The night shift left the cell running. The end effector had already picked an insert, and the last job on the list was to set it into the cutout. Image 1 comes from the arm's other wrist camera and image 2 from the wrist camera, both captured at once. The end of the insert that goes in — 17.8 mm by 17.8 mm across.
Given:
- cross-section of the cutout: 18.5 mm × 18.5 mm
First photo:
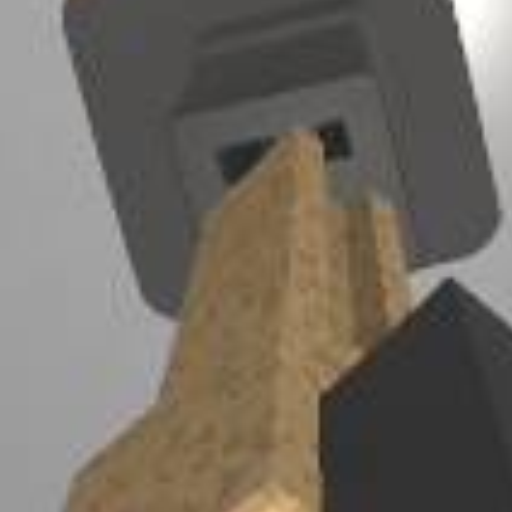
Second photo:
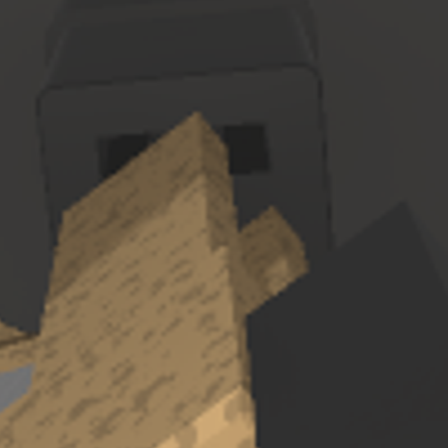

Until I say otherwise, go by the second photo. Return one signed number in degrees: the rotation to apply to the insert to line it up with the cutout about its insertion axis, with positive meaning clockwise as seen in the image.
33
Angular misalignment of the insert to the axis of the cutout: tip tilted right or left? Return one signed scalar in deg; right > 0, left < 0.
-1
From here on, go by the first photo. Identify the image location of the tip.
(300, 210)
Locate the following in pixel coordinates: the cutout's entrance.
(295, 195)
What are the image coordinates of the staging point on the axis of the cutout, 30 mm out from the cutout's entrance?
(294, 279)
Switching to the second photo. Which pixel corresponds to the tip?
(182, 226)
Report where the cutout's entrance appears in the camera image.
(189, 212)
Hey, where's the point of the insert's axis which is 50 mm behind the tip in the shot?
(189, 401)
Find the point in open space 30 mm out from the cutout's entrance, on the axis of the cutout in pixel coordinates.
(190, 299)
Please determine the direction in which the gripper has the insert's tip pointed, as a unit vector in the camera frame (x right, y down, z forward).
[-0.01, -0.27, 0.96]
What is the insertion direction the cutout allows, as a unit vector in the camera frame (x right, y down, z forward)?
[0.00, -0.27, 0.96]
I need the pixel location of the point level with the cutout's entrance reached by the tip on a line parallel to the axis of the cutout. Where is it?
(182, 210)
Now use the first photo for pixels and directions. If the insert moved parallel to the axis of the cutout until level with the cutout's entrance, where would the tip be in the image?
(300, 196)
